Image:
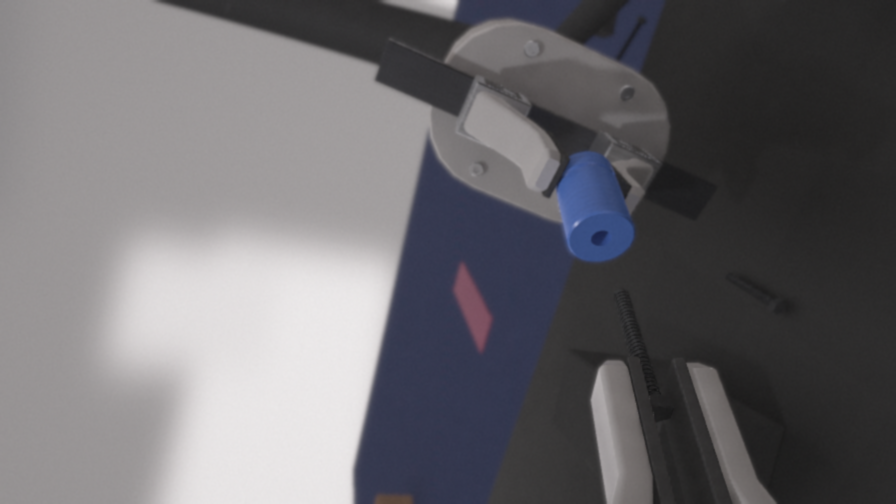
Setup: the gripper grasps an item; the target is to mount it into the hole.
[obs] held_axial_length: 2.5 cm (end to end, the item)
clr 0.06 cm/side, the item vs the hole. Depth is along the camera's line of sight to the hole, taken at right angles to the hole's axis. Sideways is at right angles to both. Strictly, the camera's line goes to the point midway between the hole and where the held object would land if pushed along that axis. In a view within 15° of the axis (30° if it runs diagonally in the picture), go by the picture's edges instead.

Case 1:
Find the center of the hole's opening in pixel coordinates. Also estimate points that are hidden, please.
[601, 238]

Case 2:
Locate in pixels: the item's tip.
[620, 293]

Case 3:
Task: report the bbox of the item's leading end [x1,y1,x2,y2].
[612, 287, 628, 299]

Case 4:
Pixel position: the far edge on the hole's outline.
[603, 245]

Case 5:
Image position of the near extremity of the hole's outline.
[598, 231]

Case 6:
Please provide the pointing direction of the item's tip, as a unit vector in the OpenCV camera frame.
[0.04, -0.67, 0.74]

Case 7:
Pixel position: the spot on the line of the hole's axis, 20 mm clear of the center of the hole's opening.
[622, 311]

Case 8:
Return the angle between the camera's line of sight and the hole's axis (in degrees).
42

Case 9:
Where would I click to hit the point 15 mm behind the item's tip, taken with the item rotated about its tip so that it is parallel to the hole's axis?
[640, 361]

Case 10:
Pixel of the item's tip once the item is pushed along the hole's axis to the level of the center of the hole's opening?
[603, 237]

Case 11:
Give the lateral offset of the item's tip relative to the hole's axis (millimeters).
0.6
